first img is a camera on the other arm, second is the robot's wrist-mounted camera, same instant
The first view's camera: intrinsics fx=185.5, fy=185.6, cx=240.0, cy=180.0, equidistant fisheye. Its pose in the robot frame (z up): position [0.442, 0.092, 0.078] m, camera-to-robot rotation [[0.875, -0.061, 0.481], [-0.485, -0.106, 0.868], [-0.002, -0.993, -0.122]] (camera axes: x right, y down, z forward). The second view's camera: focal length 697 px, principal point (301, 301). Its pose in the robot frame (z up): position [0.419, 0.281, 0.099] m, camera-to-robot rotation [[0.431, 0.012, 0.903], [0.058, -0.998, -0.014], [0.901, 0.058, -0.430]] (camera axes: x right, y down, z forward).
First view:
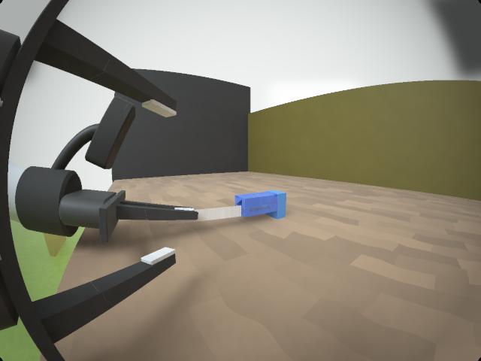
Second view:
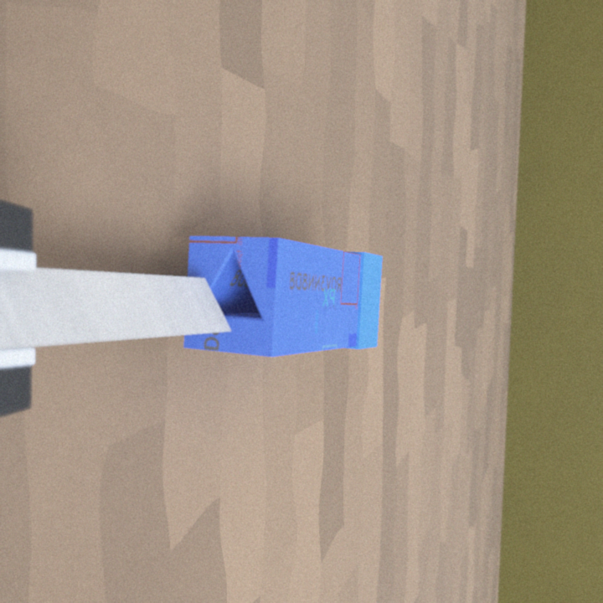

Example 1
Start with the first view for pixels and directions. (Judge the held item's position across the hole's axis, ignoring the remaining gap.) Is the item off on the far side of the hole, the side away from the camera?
No

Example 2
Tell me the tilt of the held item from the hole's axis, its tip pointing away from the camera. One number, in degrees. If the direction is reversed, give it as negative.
1

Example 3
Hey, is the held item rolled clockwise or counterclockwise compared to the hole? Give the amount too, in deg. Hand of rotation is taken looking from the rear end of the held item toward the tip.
3° counterclockwise

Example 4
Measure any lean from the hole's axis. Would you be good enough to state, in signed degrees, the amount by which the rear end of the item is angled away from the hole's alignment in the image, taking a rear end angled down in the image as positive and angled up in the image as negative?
-2°

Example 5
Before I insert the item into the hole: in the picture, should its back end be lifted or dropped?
Dropped

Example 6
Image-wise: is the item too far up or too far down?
Too far down

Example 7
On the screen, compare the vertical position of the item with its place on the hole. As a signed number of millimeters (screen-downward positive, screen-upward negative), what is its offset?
+5 mm

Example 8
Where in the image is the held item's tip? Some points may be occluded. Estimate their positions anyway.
(239, 210)

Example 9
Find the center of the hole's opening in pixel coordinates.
(239, 205)

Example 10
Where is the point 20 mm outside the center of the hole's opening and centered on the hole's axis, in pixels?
(224, 207)

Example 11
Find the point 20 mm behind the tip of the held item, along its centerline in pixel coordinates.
(223, 212)

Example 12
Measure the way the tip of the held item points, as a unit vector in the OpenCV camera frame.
[0.87, -0.03, 0.49]

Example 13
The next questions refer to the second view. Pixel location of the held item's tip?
(204, 313)

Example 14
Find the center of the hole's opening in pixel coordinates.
(229, 294)

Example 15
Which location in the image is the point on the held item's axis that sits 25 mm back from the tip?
(130, 315)

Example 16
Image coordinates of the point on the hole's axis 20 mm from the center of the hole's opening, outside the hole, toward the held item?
(172, 292)

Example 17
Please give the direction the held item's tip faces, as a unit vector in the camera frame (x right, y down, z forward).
[0.40, 0.00, 0.92]

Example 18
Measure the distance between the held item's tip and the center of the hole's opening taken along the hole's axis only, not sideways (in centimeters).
0.3

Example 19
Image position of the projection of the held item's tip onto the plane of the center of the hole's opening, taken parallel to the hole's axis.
(211, 313)

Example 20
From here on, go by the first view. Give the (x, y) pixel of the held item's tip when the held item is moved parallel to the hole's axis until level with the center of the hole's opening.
(241, 209)

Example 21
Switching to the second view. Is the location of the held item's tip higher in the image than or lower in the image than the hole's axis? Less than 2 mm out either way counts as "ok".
lower

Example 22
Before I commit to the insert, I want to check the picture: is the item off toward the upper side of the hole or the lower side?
It's off toward the lower side in the picture.
